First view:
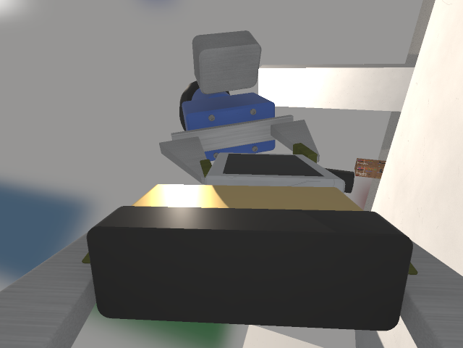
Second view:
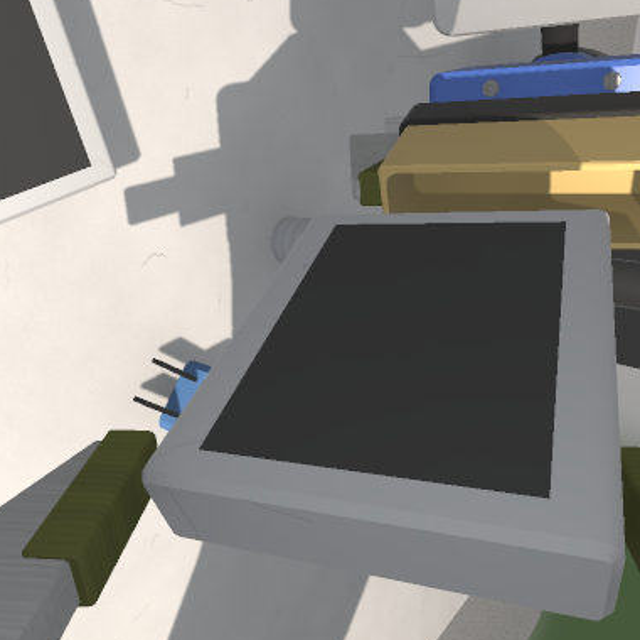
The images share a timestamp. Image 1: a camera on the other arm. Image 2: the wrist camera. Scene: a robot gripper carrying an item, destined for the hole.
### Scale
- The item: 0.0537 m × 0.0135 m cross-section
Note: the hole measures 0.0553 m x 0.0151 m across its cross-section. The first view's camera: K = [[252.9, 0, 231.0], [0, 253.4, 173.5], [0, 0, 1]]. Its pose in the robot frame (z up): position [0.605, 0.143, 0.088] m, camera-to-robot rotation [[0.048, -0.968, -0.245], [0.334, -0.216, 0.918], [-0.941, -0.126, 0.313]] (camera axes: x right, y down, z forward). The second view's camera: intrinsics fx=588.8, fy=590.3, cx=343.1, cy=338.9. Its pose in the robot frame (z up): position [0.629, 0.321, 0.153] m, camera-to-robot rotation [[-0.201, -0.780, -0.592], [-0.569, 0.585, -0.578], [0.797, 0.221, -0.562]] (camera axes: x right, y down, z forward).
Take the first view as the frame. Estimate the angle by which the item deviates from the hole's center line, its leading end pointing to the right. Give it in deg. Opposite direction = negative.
+1
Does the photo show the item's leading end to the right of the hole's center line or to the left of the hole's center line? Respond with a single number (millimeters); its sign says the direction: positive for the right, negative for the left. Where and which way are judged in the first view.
+11.1
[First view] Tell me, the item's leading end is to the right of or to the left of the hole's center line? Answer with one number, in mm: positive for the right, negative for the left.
+11.1
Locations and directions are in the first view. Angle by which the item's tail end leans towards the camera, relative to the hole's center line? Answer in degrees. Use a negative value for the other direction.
-1
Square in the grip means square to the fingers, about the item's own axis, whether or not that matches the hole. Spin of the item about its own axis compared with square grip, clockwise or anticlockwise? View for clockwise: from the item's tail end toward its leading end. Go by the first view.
Anticlockwise
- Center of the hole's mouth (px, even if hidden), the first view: (244, 212)
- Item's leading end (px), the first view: (273, 195)
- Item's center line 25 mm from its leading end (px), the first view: (267, 179)
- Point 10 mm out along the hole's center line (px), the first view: (244, 201)
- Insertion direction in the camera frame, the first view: [-0.06, 0.24, -0.97]
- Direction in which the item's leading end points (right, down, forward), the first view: [-0.03, 0.23, -0.97]
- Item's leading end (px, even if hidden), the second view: (450, 242)
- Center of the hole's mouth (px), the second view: (520, 207)
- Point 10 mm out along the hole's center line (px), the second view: (515, 232)
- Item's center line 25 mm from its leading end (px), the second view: (424, 324)
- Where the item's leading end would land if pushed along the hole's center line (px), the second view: (465, 204)
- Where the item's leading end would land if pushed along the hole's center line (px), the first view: (279, 210)
